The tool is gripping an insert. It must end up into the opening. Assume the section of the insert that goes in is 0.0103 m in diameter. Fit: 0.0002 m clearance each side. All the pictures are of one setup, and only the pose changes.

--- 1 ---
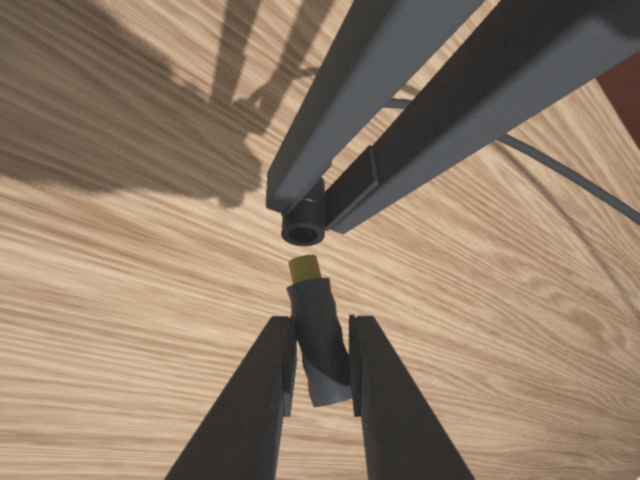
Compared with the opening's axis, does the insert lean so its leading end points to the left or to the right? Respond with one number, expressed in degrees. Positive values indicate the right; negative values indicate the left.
-14
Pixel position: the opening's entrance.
[303, 235]
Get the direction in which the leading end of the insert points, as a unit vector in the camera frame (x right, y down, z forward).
[-0.23, -0.94, 0.26]

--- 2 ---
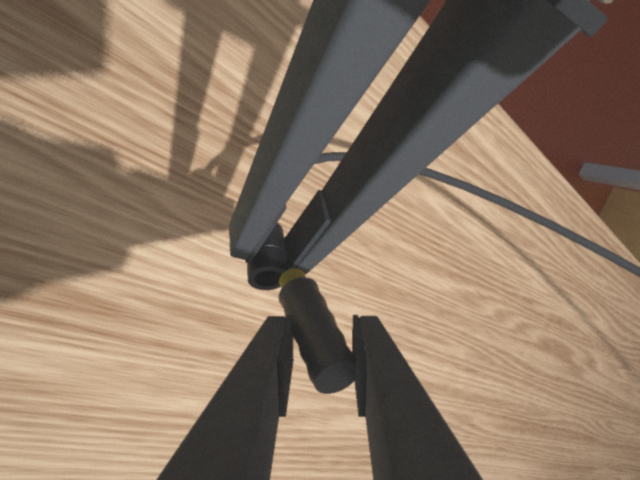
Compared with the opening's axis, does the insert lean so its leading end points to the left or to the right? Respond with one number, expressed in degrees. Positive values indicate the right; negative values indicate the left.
-11
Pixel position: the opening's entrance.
[268, 278]
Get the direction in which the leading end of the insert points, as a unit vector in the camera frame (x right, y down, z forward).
[-0.33, -0.56, 0.76]

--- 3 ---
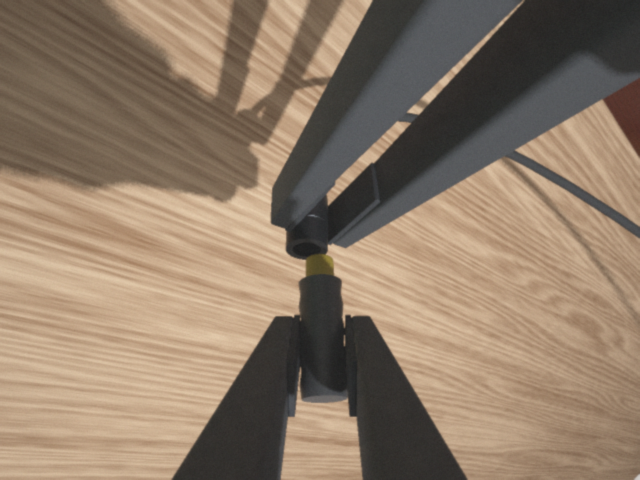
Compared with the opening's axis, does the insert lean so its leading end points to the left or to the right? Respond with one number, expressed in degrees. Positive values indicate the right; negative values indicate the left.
-2
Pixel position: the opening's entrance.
[306, 249]
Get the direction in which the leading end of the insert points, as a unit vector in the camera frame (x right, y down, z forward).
[-0.03, -0.88, 0.48]

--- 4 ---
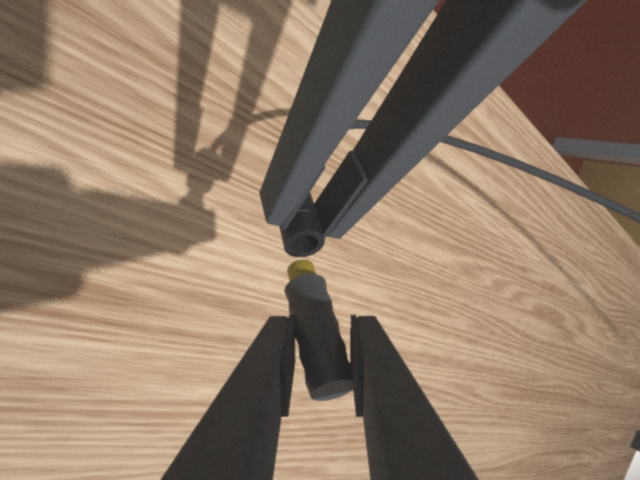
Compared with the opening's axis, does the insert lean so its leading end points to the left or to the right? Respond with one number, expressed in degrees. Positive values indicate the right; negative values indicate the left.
-1
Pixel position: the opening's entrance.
[304, 244]
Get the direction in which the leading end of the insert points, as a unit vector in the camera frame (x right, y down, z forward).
[-0.24, -0.74, 0.63]

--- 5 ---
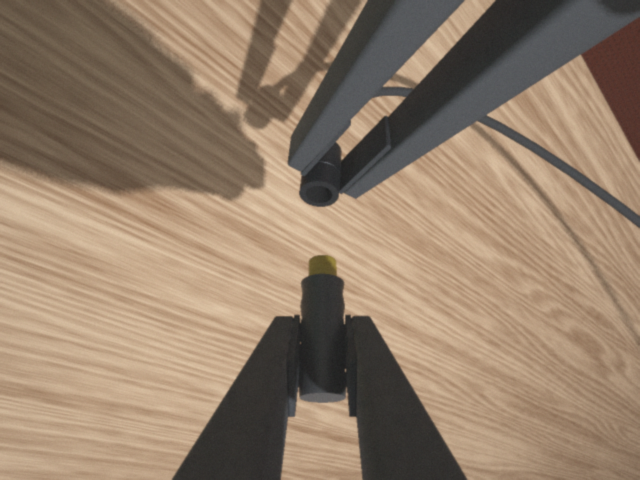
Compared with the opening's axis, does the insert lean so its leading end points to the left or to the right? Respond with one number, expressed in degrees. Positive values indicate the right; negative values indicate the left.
-4
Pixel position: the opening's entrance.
[319, 194]
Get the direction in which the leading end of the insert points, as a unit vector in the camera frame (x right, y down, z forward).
[0.00, -0.85, 0.52]

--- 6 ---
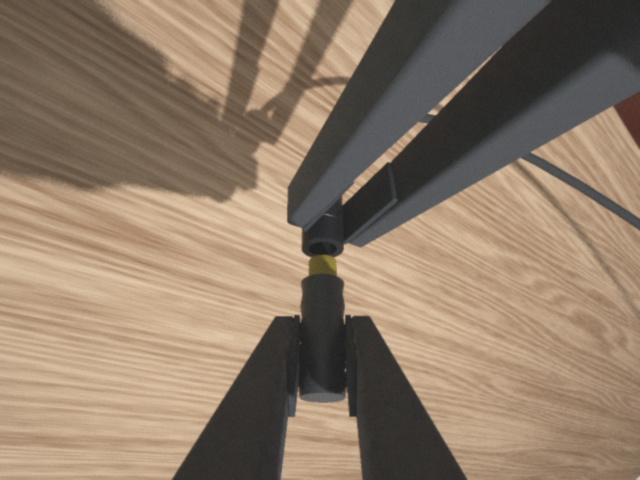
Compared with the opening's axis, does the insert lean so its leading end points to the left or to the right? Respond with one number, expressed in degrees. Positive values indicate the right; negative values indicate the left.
0
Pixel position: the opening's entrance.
[322, 249]
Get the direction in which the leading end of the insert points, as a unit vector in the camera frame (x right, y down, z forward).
[0.00, -0.85, 0.52]

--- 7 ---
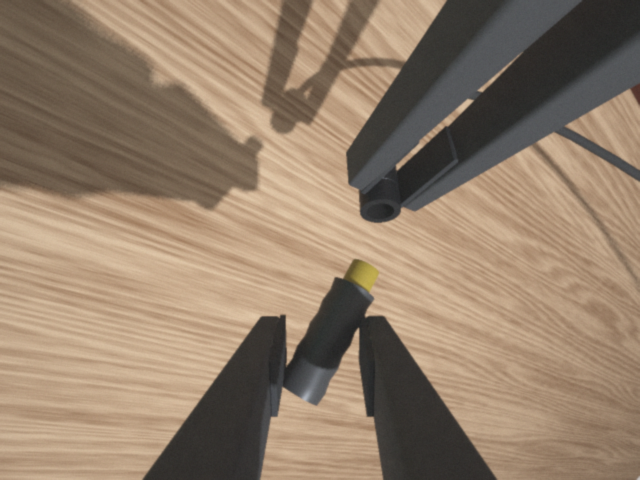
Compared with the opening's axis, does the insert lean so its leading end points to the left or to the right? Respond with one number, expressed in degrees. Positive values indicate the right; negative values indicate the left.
+31
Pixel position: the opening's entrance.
[380, 211]
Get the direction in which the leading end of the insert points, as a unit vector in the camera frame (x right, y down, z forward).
[0.48, -0.84, 0.23]

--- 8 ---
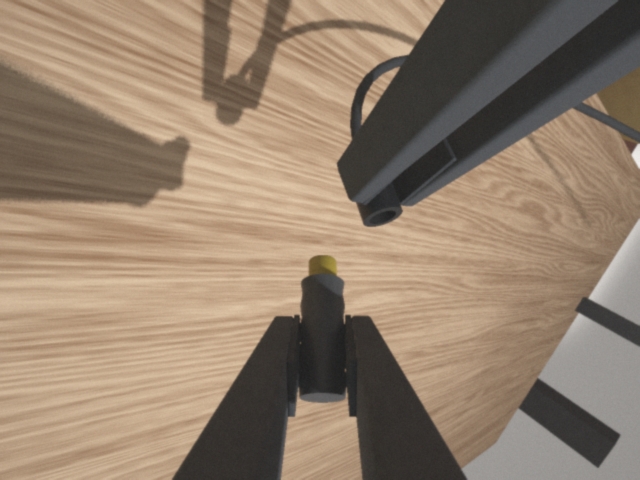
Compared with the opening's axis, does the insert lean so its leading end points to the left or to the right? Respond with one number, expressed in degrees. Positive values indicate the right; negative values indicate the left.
+13
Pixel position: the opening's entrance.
[382, 217]
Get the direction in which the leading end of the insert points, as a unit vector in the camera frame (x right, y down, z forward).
[0.00, -0.85, 0.52]
